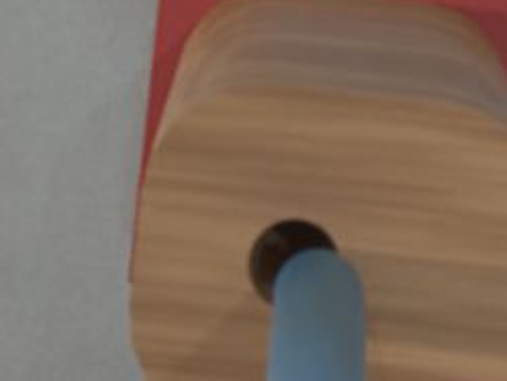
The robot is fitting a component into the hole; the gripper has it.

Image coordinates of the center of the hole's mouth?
(294, 265)
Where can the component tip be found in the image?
(319, 294)
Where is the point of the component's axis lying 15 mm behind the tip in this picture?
(317, 377)
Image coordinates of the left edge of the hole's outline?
(247, 263)
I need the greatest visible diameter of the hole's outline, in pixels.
94 px
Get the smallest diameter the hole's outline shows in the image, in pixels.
92 px
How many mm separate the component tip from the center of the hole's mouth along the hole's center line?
1.1 mm
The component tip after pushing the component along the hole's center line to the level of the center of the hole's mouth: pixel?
(319, 288)
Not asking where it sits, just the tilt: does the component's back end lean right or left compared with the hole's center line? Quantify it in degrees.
0°
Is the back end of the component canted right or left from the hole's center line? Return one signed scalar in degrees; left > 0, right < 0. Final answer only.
0
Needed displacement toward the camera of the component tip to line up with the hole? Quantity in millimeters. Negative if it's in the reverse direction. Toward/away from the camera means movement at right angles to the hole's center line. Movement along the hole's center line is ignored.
1.7
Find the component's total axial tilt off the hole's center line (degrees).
0°
